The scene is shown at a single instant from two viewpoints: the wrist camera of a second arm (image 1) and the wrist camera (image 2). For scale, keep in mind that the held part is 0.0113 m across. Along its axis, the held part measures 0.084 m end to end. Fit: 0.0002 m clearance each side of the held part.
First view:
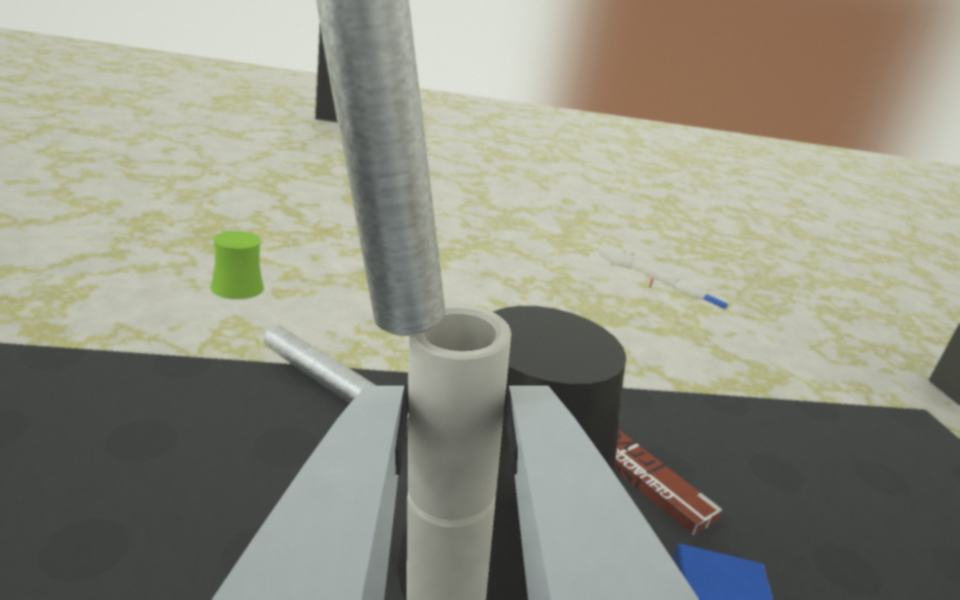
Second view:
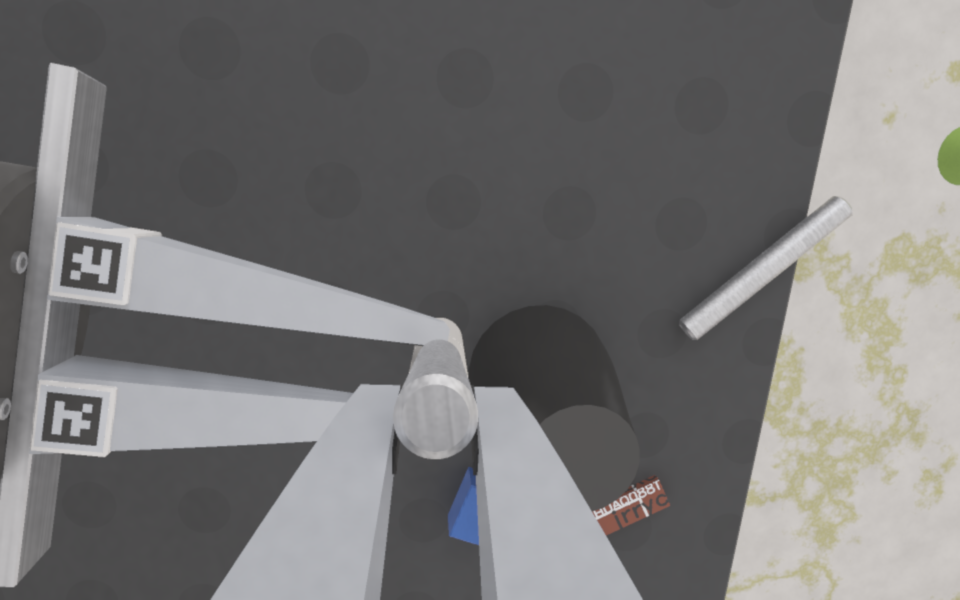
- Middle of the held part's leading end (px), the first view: (410,320)
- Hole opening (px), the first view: (460,328)
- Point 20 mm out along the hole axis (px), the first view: (466,212)
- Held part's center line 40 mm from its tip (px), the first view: (371,56)
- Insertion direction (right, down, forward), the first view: [-0.06, 0.87, 0.49]
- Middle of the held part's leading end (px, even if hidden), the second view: (439,361)
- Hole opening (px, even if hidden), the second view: (437,389)
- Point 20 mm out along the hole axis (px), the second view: (437,412)
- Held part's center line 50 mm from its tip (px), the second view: (437,385)
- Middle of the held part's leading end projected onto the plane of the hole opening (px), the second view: (439,359)
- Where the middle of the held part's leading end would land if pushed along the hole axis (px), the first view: (410,330)

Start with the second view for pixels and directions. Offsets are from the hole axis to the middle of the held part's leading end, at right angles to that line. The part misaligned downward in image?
No

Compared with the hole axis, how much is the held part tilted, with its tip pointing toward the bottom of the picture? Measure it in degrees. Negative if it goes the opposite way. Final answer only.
8

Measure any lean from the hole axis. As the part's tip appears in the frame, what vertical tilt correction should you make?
Tip tilted up

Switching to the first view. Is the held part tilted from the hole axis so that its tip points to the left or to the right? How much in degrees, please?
Right, 8°

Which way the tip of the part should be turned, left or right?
It should be turned to the left.

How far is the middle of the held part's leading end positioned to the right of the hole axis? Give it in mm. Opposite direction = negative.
-7.9
